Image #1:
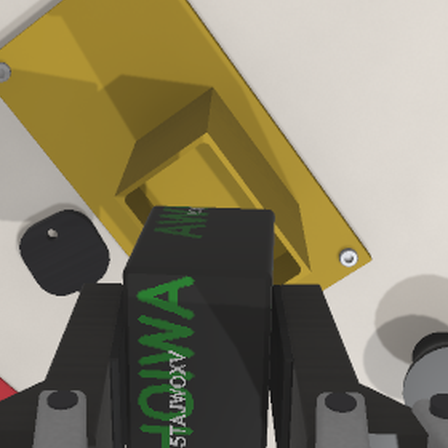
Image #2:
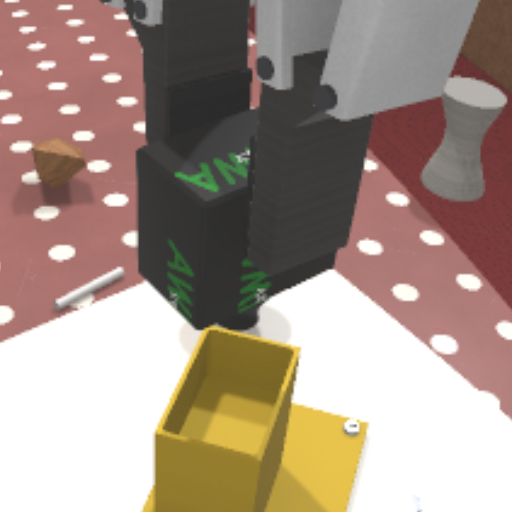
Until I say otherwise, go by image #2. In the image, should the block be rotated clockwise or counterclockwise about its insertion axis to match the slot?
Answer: counterclockwise
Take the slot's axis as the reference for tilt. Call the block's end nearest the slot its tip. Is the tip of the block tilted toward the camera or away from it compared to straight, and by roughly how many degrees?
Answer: Away from the camera, 3°
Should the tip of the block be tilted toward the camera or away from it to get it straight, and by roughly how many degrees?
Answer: Toward the camera, 3°
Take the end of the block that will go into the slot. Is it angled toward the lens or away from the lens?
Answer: Away from the lens
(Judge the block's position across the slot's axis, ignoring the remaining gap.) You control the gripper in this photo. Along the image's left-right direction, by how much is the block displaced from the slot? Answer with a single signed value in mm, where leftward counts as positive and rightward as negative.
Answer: +1.2 mm
